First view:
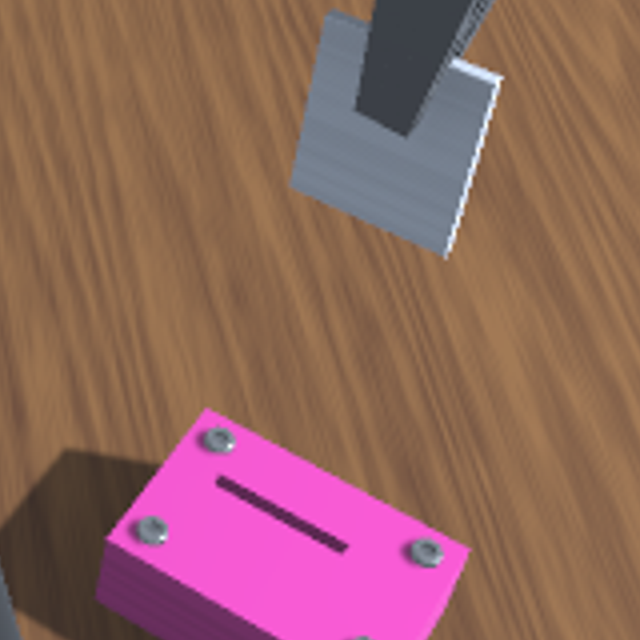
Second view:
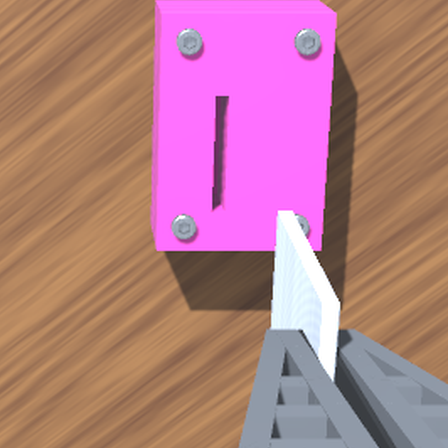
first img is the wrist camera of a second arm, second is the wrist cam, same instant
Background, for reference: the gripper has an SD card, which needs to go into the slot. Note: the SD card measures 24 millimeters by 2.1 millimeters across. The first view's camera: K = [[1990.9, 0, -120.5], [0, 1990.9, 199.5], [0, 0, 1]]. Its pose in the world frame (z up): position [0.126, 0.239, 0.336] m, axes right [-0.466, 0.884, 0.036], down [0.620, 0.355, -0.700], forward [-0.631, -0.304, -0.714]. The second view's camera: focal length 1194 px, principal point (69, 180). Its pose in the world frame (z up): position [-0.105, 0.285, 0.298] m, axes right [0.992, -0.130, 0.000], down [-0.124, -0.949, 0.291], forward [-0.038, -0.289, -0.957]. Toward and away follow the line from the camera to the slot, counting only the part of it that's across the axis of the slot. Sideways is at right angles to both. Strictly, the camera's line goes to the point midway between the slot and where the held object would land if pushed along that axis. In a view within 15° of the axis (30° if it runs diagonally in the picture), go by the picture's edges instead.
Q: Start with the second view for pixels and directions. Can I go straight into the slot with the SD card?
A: Yes. It's lined up and straight, so push it straight in.
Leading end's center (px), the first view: (368, 218)
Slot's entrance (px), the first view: (279, 513)
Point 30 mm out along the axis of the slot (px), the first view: (313, 401)
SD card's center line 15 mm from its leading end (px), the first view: (388, 140)
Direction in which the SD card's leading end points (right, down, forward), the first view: [-0.01, 0.71, 0.70]
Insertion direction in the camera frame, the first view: [-0.04, 0.70, 0.71]
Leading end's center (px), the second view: (280, 287)
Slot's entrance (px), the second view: (220, 154)
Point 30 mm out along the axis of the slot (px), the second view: (240, 200)
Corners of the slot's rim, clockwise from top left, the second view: (215, 96), (228, 96), (224, 212), (211, 212)
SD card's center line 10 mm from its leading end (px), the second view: (292, 317)
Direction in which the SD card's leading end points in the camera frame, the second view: [0.00, -0.32, 0.95]
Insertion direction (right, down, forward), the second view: [0.00, -0.29, 0.96]
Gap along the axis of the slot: 71.3 mm
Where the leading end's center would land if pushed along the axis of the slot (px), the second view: (220, 155)
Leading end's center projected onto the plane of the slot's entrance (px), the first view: (278, 513)
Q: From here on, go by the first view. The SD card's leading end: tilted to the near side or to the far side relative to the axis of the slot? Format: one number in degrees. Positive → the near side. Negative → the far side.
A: 0
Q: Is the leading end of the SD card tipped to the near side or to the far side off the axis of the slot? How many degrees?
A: 0°
